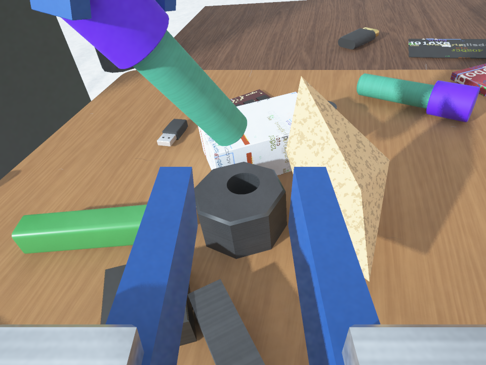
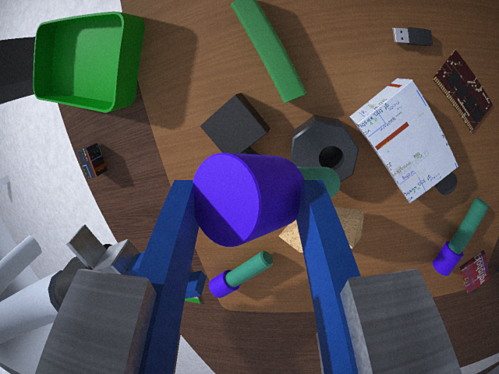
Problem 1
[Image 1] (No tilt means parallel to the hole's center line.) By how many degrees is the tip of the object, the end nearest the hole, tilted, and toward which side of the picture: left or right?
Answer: 28.2° to the right
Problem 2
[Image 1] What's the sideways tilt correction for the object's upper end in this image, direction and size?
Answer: Right, 28.2°
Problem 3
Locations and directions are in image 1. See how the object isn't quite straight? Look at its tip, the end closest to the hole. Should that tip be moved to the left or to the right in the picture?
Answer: Left
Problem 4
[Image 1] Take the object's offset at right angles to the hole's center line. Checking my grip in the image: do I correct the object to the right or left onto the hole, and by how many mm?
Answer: Right, 2 mm
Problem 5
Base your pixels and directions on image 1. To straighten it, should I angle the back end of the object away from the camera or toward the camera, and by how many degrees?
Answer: Away from the camera, 13.3 degrees
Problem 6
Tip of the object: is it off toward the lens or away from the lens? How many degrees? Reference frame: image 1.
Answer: Away from the lens, 13.3°
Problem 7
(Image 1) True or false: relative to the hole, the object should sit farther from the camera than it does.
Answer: True
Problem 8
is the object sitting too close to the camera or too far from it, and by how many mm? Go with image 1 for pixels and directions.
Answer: too close to the camera, 7 mm
